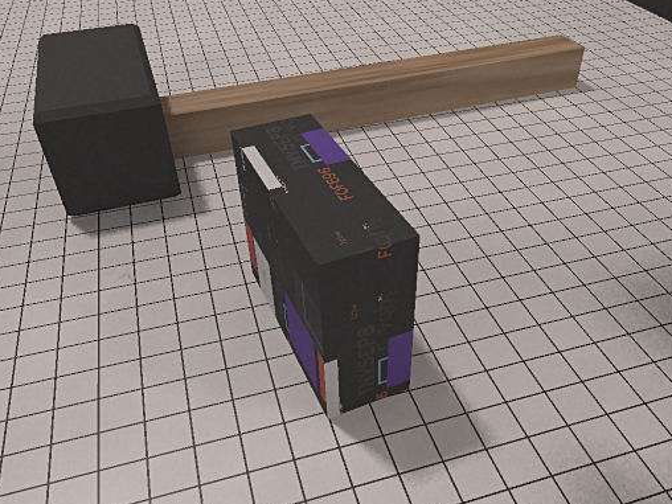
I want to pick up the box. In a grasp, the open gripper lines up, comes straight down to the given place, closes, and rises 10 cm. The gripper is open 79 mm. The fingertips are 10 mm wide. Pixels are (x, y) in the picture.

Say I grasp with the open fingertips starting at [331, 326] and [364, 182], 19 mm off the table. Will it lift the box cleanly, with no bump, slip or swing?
No.
